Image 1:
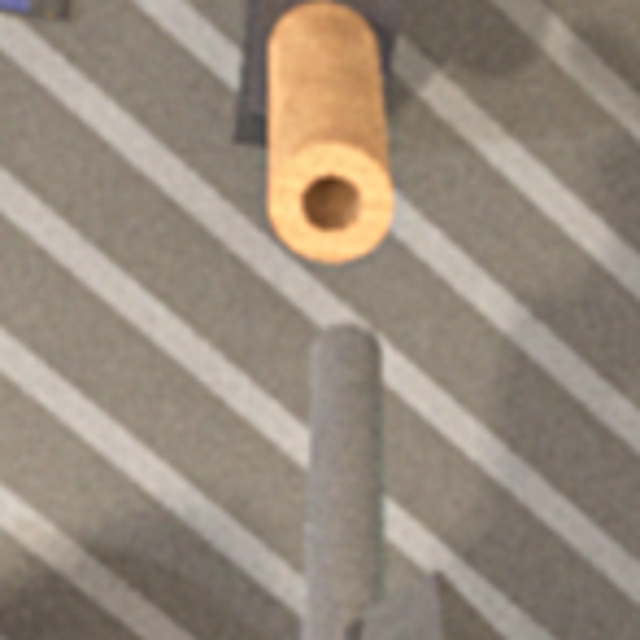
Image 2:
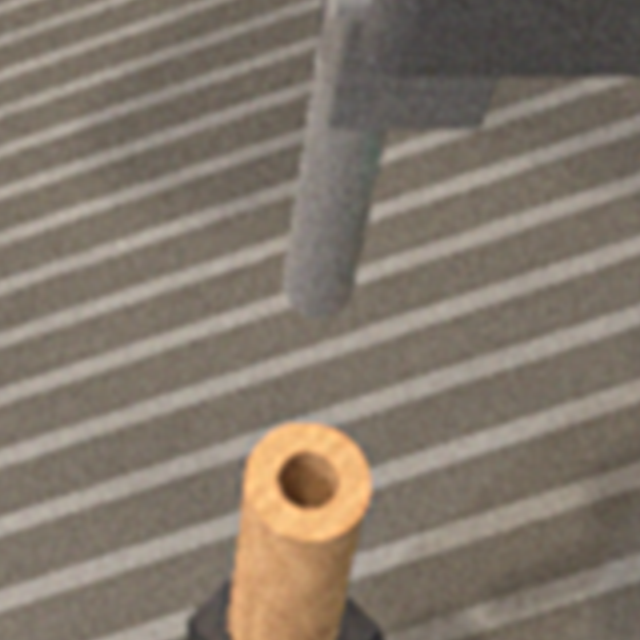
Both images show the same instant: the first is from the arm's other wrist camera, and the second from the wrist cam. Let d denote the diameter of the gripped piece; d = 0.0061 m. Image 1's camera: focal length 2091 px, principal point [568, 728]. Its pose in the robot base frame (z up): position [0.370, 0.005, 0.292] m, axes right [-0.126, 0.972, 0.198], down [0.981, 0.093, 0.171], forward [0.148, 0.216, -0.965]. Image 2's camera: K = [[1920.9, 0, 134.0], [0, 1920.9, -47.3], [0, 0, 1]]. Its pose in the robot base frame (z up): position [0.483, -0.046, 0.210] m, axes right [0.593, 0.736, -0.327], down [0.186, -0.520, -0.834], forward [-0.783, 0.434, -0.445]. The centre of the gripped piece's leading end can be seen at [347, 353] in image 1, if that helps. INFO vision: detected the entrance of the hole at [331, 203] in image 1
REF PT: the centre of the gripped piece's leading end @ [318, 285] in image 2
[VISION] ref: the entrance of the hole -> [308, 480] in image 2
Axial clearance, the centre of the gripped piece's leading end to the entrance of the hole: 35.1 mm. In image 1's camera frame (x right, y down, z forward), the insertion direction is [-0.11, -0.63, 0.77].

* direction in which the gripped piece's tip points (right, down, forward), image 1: [-0.07, -0.65, 0.75]
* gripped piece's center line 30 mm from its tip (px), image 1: [344, 560]
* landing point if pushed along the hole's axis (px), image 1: [337, 180]
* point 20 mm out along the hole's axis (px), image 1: [336, 297]
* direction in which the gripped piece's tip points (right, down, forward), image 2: [-0.01, 0.60, 0.80]

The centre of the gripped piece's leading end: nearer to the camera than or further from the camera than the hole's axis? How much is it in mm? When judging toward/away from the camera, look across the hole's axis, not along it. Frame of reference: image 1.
nearer, 2.5 mm

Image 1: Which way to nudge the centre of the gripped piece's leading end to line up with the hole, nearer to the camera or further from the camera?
further
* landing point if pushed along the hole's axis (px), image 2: [291, 461]

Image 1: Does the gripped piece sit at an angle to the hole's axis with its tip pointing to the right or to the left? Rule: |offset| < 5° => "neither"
neither

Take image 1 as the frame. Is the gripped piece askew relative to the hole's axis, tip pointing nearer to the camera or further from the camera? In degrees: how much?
nearer, 2°

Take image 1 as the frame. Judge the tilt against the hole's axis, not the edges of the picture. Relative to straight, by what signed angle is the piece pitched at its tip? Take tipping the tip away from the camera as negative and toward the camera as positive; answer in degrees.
+2°
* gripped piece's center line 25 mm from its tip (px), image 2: [346, 134]
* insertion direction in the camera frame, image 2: [0.00, 0.64, 0.77]

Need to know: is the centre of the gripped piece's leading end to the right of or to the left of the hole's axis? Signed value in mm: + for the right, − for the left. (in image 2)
-2.0

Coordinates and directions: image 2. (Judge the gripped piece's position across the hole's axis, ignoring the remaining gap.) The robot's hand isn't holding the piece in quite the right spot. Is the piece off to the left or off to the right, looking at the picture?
It's off to the left.
